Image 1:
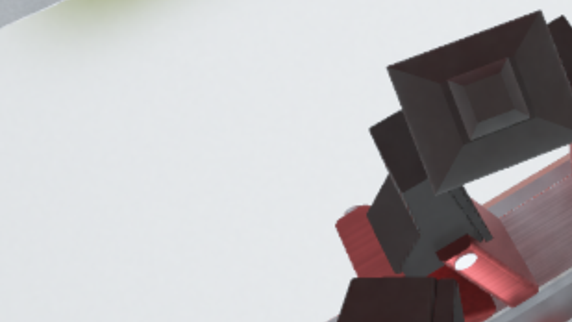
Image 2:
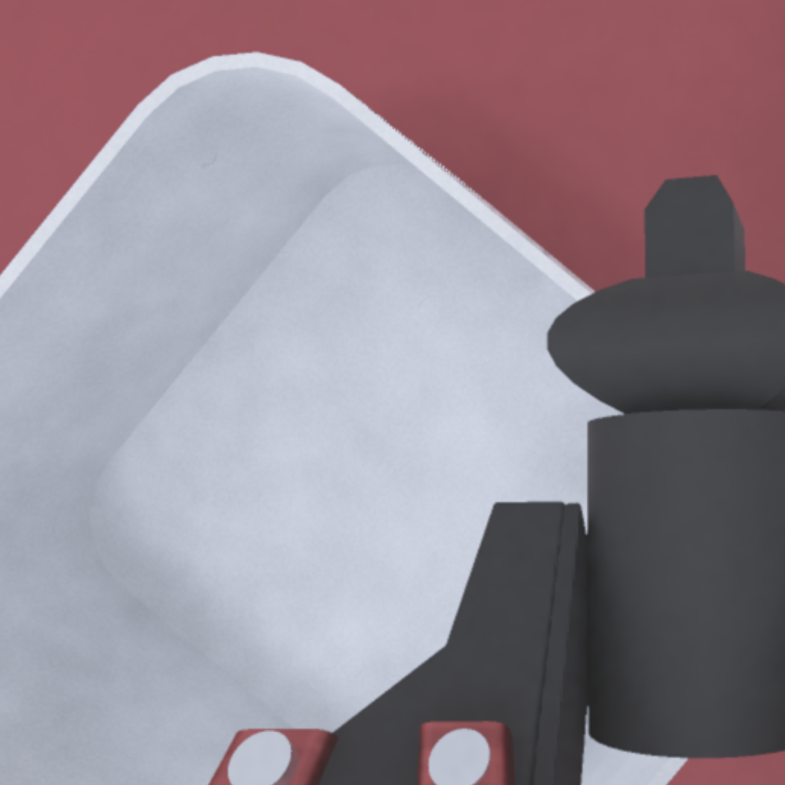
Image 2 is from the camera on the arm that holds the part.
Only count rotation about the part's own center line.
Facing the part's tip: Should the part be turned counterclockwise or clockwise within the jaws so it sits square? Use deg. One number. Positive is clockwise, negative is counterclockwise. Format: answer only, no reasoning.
-10
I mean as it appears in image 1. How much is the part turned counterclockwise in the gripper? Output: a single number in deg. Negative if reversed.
-10
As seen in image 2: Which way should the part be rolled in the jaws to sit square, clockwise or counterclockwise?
clockwise
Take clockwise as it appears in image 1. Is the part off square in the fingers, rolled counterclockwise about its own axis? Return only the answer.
no
